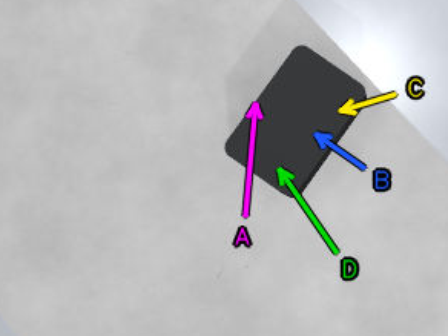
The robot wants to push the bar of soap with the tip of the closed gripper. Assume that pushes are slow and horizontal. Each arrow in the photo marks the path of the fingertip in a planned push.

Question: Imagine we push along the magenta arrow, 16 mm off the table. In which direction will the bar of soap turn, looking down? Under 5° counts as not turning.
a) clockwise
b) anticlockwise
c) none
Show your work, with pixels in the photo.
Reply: The push goes from (245, 215) to (255, 104).
In the photo, it goes mostly up.
The center of mass is at (297, 122).
The push's line passes left of the center of mass.
Pushing up, left of the center of mass, turns it clockwise.
Answer: a
